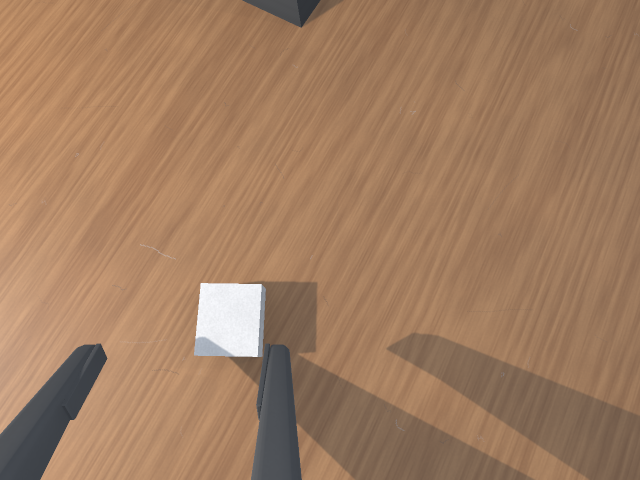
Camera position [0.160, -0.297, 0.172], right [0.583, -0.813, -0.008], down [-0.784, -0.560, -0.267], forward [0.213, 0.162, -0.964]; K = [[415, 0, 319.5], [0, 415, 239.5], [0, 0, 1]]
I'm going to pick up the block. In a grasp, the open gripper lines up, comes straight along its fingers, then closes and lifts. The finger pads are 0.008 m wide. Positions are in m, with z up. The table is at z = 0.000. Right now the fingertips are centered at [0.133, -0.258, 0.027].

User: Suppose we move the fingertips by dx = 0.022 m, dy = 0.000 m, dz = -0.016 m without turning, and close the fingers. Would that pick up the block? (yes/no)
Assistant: yes

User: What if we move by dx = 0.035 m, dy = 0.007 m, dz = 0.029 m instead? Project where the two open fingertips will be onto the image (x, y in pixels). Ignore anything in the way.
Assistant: [119, 234] and [307, 233]

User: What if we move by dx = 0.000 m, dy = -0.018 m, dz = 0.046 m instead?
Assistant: [59, 396] and [301, 396]

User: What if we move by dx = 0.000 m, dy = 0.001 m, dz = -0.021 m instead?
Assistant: [129, 349] and [270, 349]
